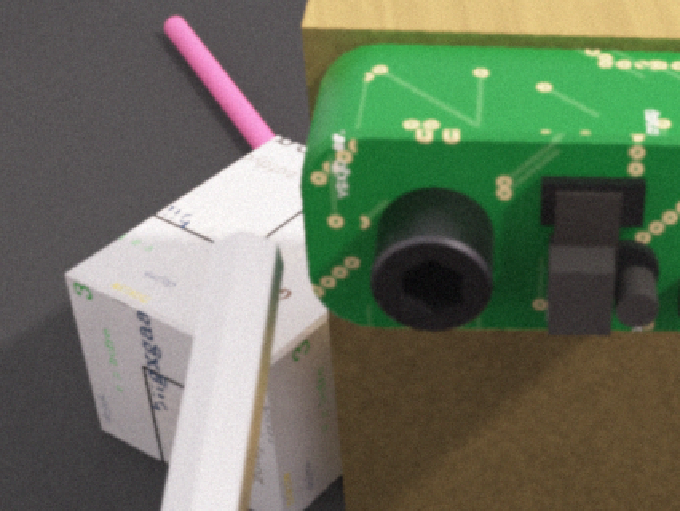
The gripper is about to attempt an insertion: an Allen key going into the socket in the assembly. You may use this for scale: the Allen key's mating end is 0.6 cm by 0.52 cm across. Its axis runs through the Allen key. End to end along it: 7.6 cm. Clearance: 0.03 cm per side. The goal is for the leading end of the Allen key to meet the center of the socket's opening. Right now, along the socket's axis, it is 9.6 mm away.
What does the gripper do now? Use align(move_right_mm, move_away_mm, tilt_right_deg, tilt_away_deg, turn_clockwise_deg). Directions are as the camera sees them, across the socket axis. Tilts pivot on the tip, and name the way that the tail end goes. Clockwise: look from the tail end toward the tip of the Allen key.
align(15.6, 8.4, -3, -13, 4)
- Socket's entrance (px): [431, 288]
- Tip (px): [249, 251]
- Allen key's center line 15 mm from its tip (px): [223, 406]
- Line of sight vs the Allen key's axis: 50.8°
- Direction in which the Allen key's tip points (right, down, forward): [-0.04, -0.78, 0.62]
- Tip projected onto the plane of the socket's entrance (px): [266, 183]
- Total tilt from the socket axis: 12.9°
